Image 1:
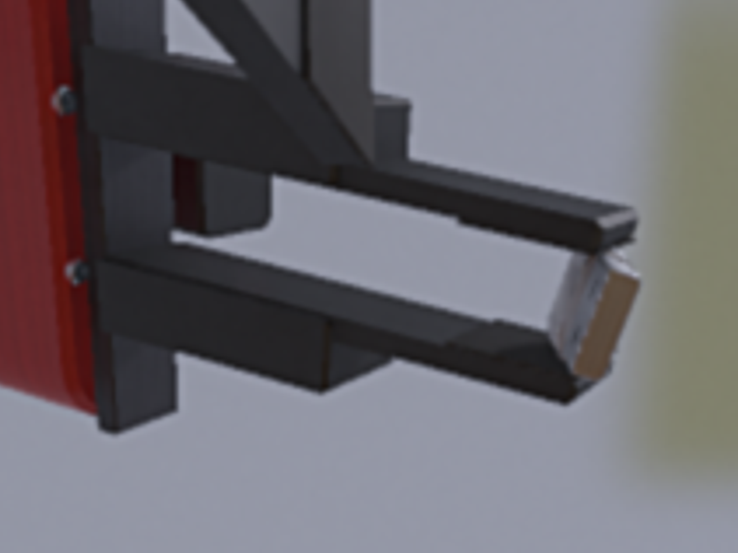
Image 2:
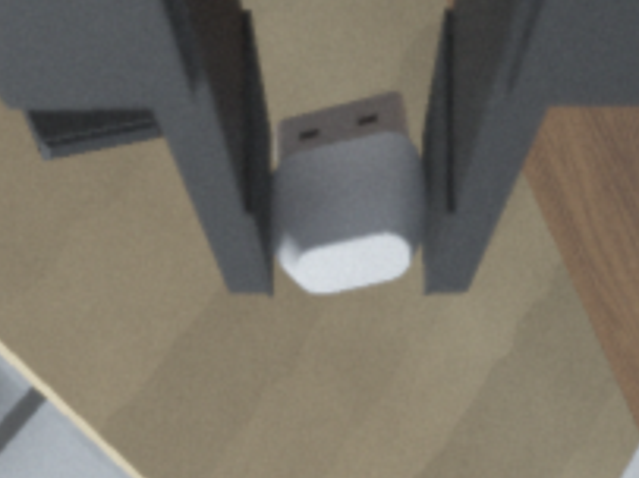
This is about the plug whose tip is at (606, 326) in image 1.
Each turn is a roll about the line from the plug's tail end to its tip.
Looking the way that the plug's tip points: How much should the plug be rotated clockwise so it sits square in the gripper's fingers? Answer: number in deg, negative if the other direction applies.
13
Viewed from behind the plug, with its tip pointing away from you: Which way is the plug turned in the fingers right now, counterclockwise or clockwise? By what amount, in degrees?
13° counterclockwise
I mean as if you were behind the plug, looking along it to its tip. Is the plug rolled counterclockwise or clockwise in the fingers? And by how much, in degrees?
13° counterclockwise
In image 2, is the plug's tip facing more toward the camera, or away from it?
Away
